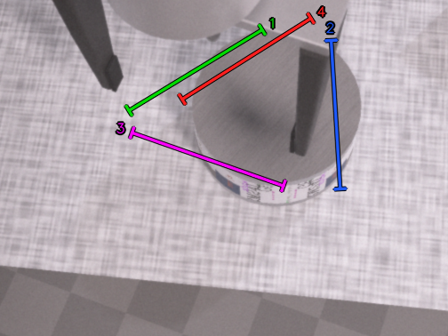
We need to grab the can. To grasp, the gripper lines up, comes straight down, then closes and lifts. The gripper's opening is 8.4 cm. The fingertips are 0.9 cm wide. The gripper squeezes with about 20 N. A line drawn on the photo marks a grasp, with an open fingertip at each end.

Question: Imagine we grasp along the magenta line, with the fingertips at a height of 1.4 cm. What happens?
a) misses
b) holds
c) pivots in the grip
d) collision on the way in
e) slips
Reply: d
